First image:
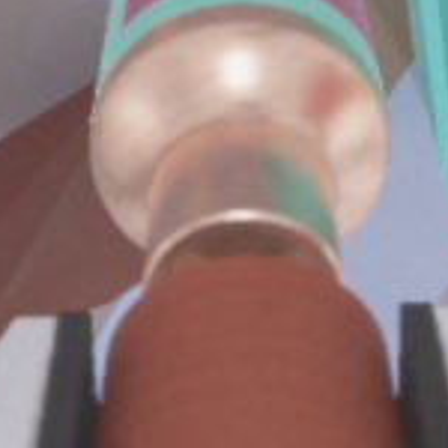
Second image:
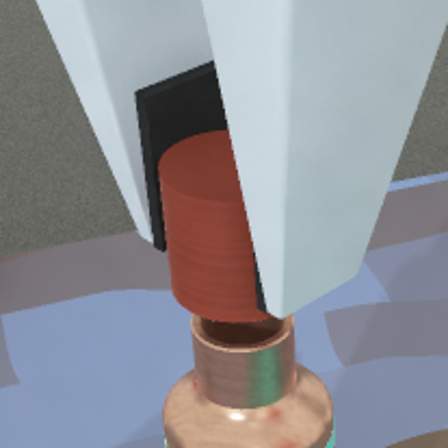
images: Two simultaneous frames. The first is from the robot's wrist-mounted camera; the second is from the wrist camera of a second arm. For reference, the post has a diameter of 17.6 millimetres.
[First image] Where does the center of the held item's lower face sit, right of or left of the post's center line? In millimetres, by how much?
0 mm
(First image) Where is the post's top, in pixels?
(243, 299)
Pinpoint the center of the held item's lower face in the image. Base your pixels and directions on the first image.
(247, 369)
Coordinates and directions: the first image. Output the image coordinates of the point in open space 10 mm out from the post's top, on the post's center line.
(246, 398)
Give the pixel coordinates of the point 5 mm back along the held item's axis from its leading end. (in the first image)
(248, 424)
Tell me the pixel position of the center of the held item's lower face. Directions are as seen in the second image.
(240, 283)
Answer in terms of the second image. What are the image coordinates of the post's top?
(242, 319)
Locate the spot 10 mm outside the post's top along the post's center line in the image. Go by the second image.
(239, 269)
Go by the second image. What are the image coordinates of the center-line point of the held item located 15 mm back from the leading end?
(235, 203)
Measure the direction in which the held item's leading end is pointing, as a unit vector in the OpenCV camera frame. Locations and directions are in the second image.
[-0.03, 0.75, 0.66]
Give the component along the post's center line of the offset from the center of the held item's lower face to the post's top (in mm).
7
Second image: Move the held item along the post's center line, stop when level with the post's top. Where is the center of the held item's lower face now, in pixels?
(243, 319)
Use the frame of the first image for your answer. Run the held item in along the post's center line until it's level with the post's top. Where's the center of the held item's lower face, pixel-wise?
(245, 299)
